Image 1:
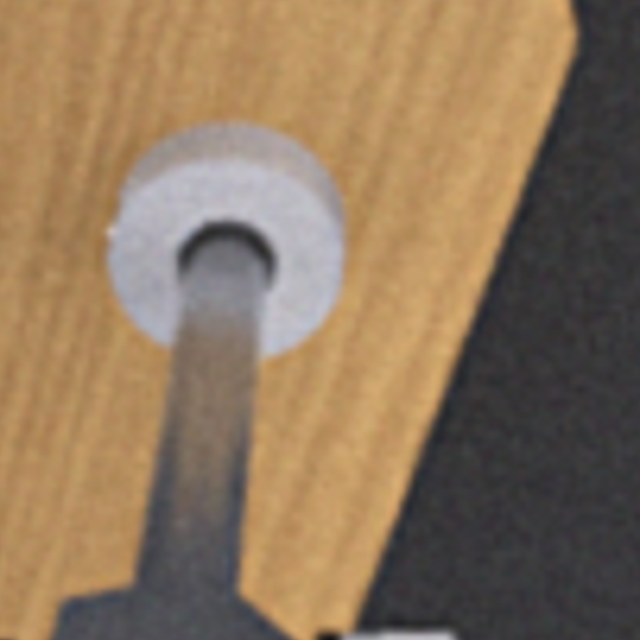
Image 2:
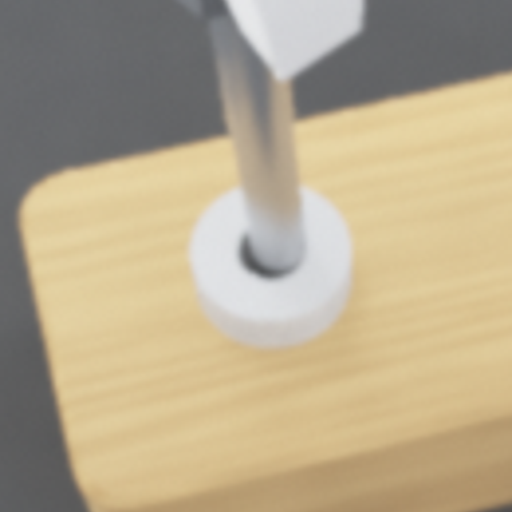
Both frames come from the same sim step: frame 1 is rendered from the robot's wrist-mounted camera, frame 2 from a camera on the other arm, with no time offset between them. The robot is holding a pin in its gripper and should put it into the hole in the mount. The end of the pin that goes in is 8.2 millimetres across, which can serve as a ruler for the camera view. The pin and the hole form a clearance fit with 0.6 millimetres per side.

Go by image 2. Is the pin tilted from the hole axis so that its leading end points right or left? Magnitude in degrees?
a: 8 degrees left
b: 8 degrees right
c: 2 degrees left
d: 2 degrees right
d
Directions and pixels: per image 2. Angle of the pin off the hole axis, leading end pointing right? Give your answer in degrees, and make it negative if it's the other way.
2
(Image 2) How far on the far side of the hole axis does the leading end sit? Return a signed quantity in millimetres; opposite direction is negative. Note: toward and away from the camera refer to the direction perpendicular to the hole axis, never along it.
1
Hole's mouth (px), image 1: [226, 263]
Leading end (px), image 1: [226, 278]
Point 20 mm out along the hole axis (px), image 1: [212, 378]
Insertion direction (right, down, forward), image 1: [-0.04, -0.46, 0.89]
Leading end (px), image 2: [279, 244]
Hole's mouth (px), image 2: [270, 249]
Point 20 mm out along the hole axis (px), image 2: [264, 167]
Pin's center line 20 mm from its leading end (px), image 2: [267, 164]
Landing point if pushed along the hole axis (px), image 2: [279, 245]
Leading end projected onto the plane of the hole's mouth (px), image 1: [226, 276]
